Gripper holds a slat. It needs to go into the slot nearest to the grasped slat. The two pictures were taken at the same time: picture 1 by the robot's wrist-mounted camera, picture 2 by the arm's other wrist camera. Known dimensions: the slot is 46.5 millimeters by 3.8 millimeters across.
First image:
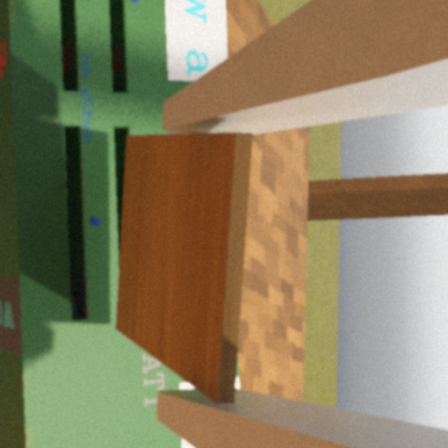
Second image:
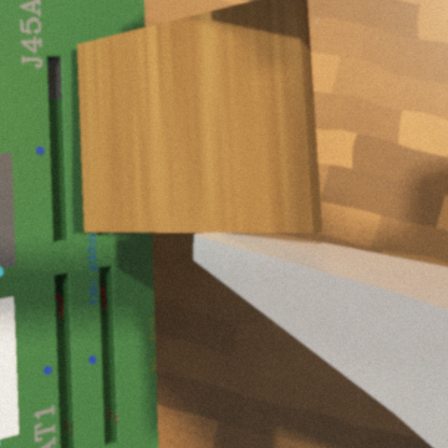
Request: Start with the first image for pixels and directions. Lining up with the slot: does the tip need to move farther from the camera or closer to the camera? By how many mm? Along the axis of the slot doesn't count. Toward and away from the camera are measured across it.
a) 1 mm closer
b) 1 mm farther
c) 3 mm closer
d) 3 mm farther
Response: d

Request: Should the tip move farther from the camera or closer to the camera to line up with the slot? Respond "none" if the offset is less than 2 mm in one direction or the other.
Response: Farther

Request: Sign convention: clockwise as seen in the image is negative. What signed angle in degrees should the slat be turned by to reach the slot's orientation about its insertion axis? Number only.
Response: 4

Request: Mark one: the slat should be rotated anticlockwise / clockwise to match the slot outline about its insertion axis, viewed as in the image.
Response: anticlockwise

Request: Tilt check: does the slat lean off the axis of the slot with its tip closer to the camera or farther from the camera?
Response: Farther

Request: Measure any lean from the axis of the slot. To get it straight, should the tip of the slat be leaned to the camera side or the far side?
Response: Lean it 9° to the camera side.

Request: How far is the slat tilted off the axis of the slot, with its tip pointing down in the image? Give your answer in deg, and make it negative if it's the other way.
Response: -6

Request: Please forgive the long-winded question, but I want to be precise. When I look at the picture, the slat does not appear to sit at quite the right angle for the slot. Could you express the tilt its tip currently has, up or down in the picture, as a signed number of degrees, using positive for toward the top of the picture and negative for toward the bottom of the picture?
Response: +6°
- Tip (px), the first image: x=127, y=233
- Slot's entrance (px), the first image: x=124, y=221
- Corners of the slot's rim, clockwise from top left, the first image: x=114, y=126, x=128, y=126, x=135, y=314, x=121, y=315
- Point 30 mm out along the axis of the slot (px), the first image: x=179, y=217
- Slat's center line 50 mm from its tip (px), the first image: x=197, y=257
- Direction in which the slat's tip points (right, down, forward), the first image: [-0.26, -0.10, 0.96]
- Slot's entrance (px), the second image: x=57, y=149
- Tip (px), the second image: x=85, y=137
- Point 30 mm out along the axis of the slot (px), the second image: x=120, y=155
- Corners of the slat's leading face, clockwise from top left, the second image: x=76, y=44, x=87, y=45, x=94, y=231, x=83, y=232
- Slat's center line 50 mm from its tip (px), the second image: x=234, y=118
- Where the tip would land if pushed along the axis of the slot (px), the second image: x=68, y=136
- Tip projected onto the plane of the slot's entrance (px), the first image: x=113, y=233
